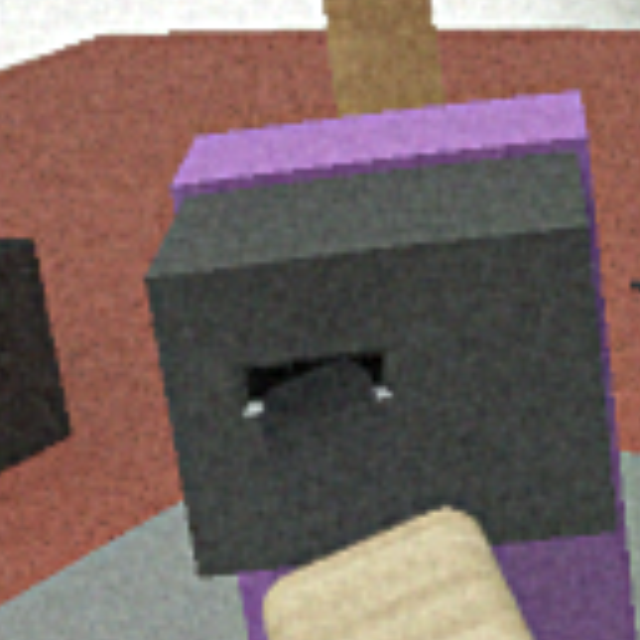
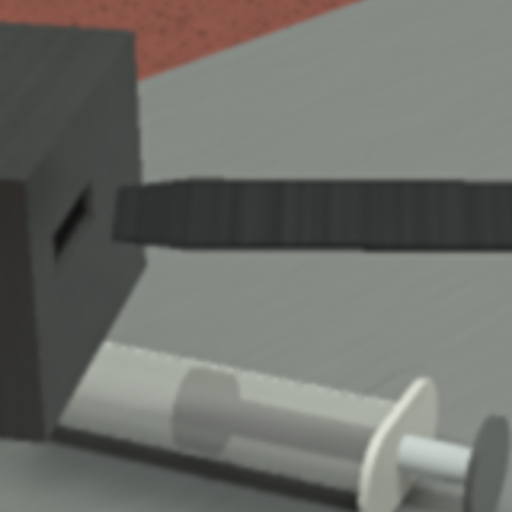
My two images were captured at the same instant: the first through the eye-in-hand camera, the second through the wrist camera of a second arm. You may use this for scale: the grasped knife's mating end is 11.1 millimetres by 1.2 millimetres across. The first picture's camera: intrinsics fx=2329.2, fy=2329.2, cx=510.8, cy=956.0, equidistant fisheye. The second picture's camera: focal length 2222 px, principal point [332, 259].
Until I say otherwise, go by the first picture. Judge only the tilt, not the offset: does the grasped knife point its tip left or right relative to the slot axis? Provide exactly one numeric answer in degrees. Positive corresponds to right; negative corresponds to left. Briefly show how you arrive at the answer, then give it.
Tip at [307, 376]
50 mm back along its center line: [372, 568]
If it were straight, that would be at [262, 581]
The difference has a component of 104.7 px right
At about 12.95 px/mm, that's 104.7 / 12.95 = 8.1 mm
Its rear end leans asin(8.1 / 50) = 9° that way, so its tip points left
Answer: -9

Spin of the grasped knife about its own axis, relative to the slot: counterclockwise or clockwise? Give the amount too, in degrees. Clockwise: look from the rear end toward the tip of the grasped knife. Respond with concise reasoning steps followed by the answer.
Across its tip, its midline runs from [267, 394] to [348, 358]
Matched to the slot, that would run from [263, 384] to [351, 369]
So it's rolled about 15° counterclockwise
Answer: 15 degrees counterclockwise

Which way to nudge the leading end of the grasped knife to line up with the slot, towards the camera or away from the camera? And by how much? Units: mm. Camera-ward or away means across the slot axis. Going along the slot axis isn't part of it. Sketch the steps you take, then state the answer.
The first picture: tip at [307, 376], slot at [314, 381]
The second picture: tip at [114, 213], slot at [74, 226]
Let g be the gap along the axis, d the offset away from the first picture's camera, and s the offset to the right in the first picture
s ≈ -0.7 mm
In the first picture it looks -0.3 mm out along the axis: 0.33 g + 0.95 d = -0.3
In the second picture it looks 4.4 mm out along the axis: 0.96 g + 0.04 d + 0.28 s = 4.4
Solving: g = 4.9 mm, d = -2.0 mm
Answer: 2.0 mm away

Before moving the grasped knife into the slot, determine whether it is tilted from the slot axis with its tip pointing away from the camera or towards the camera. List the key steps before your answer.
Tip at [307, 376]
50 mm back along its center line: [372, 568]
If it were straight, that would be at [262, 581]
The difference has a component of 32.0 px towards the camera
At about 11.86 px/mm, that's 32.0 / 11.86 = 2.7 mm
Its rear end leans asin(2.7 / 50) = 3° that way, so its tip points away from the camera
Answer: away
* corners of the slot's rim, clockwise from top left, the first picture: [243, 371], [379, 355], [384, 391], [249, 407]
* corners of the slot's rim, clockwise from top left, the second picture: [90, 186], [91, 215], [57, 269], [55, 238]
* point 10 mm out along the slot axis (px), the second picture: [159, 233]
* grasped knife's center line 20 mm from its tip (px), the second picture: [292, 214]
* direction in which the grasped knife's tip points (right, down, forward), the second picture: [-1.00, -0.01, 0.02]
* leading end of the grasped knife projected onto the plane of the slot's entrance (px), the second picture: [73, 210]
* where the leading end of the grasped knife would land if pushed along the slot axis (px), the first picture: [311, 361]

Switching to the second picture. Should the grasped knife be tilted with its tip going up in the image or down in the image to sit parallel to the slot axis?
up
